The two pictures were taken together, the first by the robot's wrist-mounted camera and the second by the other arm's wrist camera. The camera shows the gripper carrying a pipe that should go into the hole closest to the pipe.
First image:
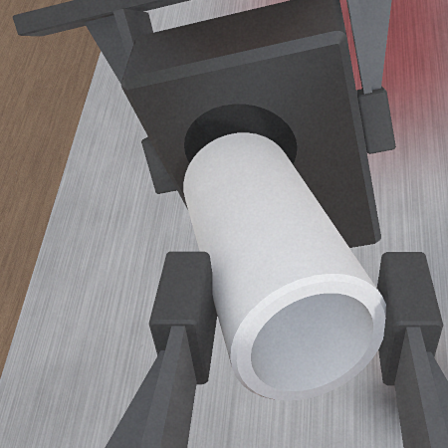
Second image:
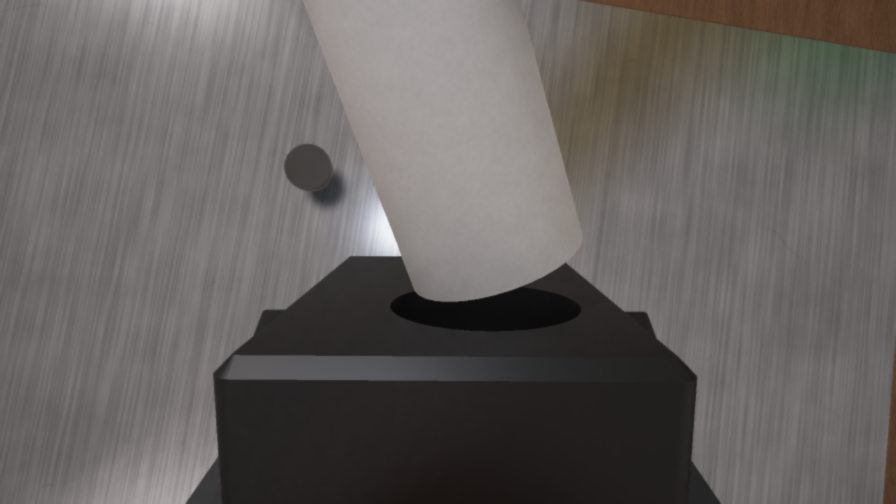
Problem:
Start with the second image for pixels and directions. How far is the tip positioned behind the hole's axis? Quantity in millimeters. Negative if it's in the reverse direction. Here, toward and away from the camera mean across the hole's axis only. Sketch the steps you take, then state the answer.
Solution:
The second image: tip at (495, 257), hole at (484, 304)
The first image: tip at (239, 183), hole at (241, 149)
Let g be the gap along the axis, d the offset away from the second image's camera, and s the offset to the right in the second image
s ≈ 1.7 mm
In the second image it looks 8.0 mm out along the axis: 0.97 g + 0.24 d = 8.0
In the first image it looks 9.2 mm out along the axis: 0.66 g + 0.73 d + 0.2 s = 9.2
Solving: g = 6.8 mm, d = 6.0 mm
=> 6.0

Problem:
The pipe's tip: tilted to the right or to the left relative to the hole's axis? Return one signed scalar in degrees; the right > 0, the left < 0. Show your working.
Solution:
Tip at (495, 257)
30 mm back along its center line: (439, 83)
If it were straight, that would be at (498, 75)
The difference has a component of 57.5 px to the left
At about 6.3 px/mm, that's 57.5 / 6.3 = 9.1 mm
Its rear end leans asin(9.1 / 30) = 18° that way, so its tip points to the right
=> 18

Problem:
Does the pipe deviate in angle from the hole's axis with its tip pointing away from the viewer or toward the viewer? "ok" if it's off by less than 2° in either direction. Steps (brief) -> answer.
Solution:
If it were straight, the pipe would be seen about 81° from end-on
It's seen about 69° from end-on
Its rear end leans 81 - 69 = 12° toward the viewer, so its tip points away from the viewer
=> away

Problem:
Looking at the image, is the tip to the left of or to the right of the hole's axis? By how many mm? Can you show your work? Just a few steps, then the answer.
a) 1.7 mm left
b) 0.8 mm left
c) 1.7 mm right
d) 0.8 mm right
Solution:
Tip at (495, 257), hole at (484, 304)
Gap along the axis ≈ 6.8 mm
Pushed straight in, it lands at (494, 295)
Its miss has a component of 10.2 px to the right
Scale that way ≈ 5.98 px/mm
Offset = 10.2 / 5.98 = 1.7 mm
=> c
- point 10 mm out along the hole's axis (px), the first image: (239, 175)
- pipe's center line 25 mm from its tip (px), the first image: (262, 233)
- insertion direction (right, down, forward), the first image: [-0.02, -0.72, 0.70]
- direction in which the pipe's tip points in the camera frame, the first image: [-0.29, -0.49, 0.83]
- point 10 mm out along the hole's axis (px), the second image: (485, 243)
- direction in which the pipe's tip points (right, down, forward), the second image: [0.32, 0.89, 0.32]
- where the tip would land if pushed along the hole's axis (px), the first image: (239, 166)

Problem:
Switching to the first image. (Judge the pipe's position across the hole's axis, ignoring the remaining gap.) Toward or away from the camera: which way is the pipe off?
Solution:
Away from the camera

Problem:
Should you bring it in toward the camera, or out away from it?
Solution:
In toward the camera
